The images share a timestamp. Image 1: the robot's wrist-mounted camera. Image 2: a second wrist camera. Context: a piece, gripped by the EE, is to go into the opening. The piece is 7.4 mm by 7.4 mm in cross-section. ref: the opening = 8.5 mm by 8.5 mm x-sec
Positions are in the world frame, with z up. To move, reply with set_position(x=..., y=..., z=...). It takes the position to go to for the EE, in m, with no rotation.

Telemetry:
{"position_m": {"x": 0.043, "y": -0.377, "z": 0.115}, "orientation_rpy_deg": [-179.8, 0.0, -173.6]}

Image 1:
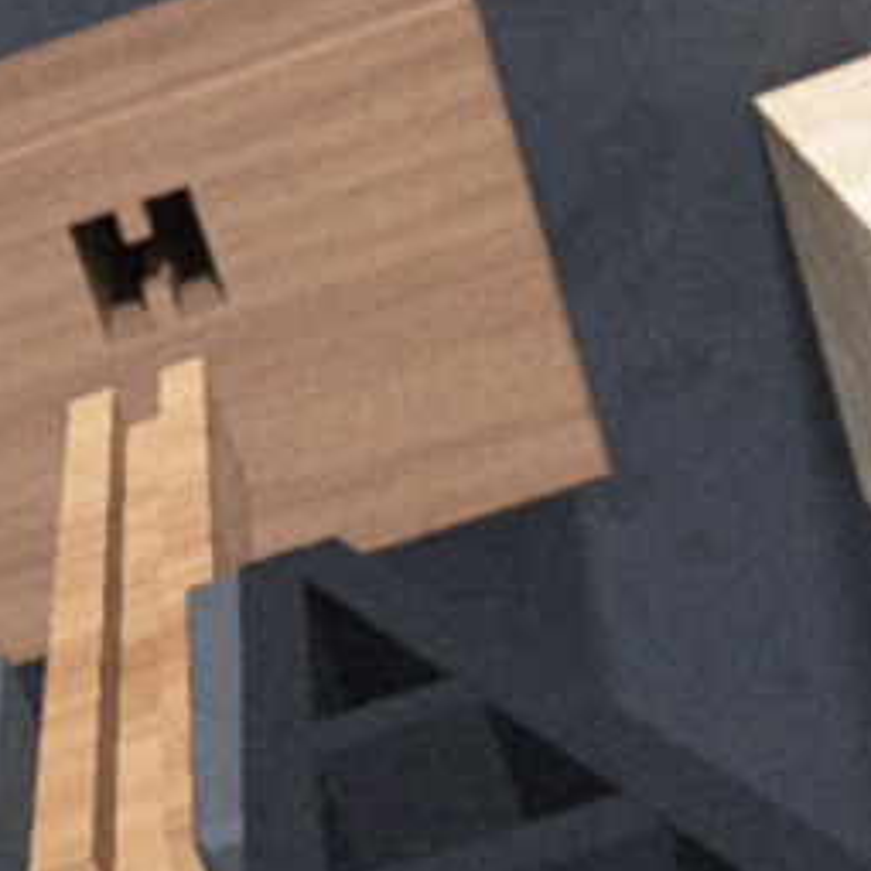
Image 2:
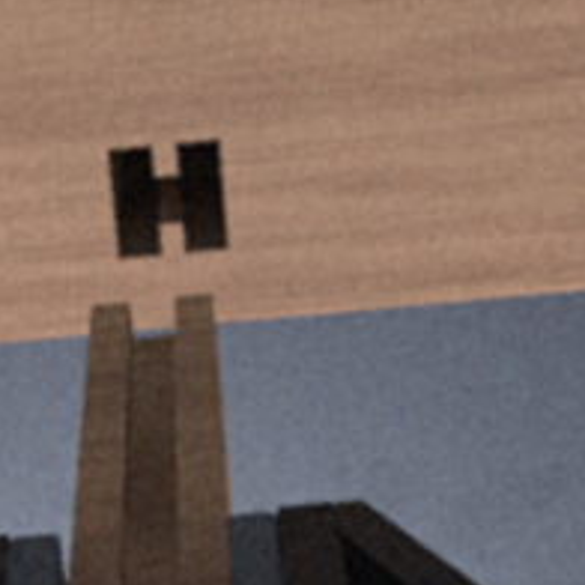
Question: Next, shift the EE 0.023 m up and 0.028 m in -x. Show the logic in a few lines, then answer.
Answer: Now at {"x": 0.043, "y": -0.377, "z": 0.115}
Move by {"x": -0.028, "y": 0.000, "z": 0.023}
x: 0.043 - 0.028 = 0.015
y: -0.377 + 0.000 = -0.377
z: 0.115 + 0.023 = 0.138
So: set_position(x=0.015, y=-0.377, z=0.138)
